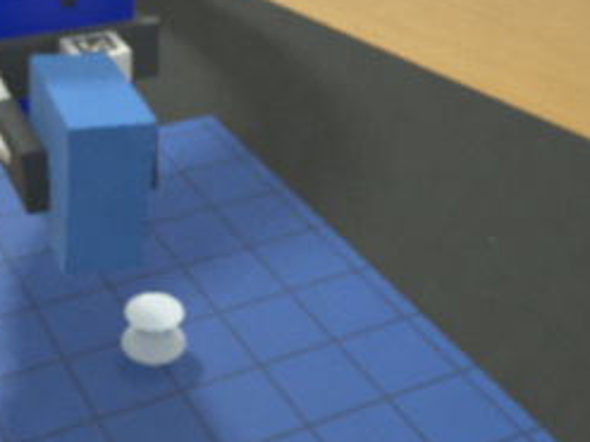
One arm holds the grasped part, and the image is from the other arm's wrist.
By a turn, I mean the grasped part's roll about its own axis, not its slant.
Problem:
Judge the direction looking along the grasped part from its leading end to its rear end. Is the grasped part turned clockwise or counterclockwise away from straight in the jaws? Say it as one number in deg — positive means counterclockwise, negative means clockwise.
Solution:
-5

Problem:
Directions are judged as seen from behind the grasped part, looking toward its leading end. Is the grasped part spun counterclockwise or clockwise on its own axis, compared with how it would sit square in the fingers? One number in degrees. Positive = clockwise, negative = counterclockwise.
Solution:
-5

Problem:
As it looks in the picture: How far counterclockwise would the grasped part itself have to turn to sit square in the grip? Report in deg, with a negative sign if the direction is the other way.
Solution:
5
